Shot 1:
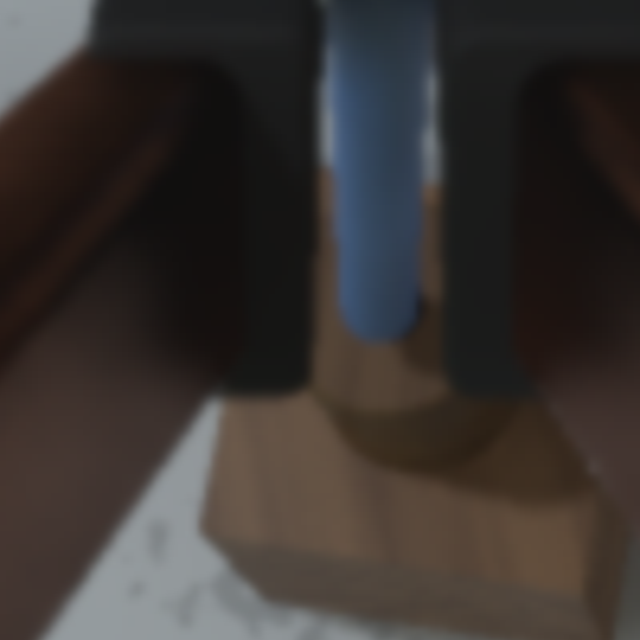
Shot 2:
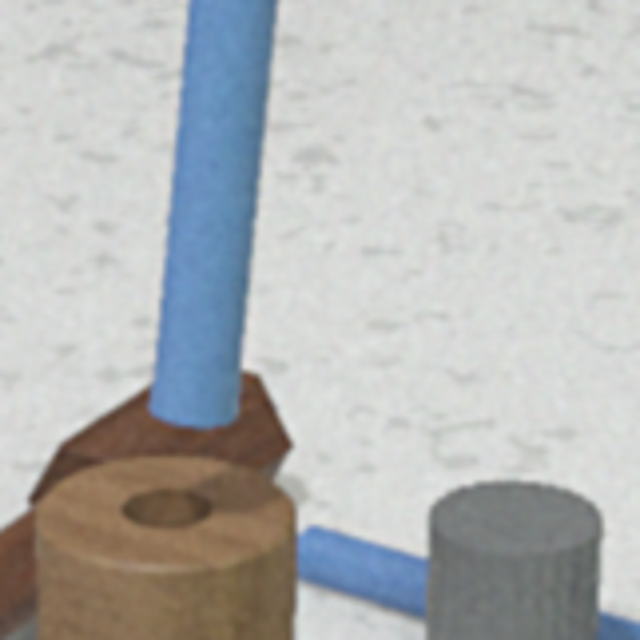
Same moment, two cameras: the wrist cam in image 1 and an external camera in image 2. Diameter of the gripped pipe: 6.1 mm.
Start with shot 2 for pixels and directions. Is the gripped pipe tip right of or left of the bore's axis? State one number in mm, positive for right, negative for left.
2
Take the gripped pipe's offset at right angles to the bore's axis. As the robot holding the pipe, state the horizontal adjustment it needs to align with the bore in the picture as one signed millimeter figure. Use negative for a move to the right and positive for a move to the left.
+2 mm
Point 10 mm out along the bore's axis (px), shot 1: (370, 275)
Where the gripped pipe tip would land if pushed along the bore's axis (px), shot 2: (193, 511)
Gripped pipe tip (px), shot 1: (378, 305)
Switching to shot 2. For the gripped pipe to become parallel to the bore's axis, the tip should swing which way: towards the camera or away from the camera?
Away
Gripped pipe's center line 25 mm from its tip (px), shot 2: (227, 60)
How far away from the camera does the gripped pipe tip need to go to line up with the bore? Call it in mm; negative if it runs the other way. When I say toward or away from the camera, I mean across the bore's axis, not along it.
0
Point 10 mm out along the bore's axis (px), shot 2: (166, 378)
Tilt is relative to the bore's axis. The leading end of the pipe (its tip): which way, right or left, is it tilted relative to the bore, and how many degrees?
Left, 5°
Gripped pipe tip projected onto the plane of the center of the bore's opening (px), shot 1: (390, 326)
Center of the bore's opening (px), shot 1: (385, 304)
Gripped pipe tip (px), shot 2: (193, 411)
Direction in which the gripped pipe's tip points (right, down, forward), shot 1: [-0.02, 0.30, 0.95]
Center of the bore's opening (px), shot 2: (167, 509)
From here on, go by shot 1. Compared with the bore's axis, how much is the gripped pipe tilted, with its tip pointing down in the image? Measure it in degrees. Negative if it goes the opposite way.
-3
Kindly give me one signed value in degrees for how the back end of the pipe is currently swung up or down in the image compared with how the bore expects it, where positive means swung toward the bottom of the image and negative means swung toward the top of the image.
+3°
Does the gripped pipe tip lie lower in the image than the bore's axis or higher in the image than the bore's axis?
Lower
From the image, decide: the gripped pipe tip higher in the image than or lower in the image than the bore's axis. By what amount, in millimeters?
Lower, 2 mm
